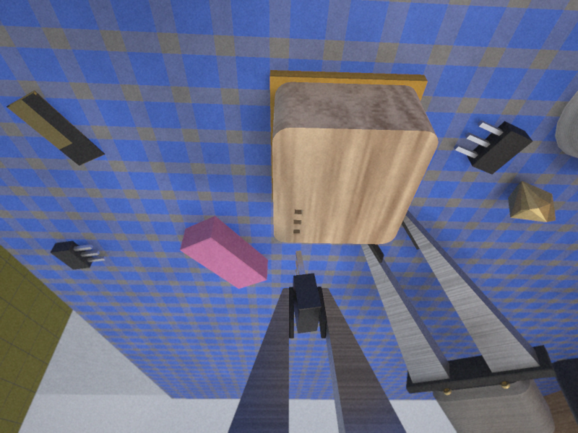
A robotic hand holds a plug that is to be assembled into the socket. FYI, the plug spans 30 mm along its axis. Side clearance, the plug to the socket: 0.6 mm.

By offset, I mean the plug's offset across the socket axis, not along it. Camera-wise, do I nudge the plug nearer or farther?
nearer
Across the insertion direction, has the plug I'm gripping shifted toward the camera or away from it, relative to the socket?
It has shifted away from the camera.
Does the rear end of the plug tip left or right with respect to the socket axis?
right
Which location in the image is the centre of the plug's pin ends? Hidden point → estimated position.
(297, 261)
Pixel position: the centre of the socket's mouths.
(297, 222)
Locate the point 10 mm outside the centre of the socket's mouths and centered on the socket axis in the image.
(297, 238)
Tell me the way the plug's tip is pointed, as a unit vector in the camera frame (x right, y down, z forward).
[-0.14, -0.77, 0.63]
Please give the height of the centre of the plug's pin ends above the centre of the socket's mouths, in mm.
21.8
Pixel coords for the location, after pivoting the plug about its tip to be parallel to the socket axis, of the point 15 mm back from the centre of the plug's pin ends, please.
(298, 290)
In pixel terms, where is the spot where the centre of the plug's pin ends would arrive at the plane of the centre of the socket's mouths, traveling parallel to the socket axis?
(297, 225)
